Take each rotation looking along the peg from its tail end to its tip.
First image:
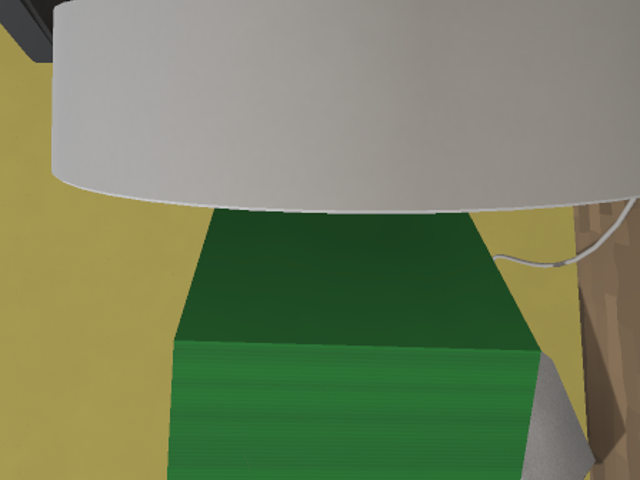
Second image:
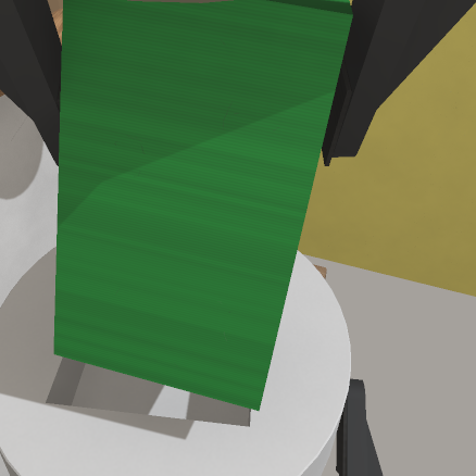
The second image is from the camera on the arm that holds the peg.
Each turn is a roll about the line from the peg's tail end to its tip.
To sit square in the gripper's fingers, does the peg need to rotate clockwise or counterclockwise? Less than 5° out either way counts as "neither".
Counterclockwise
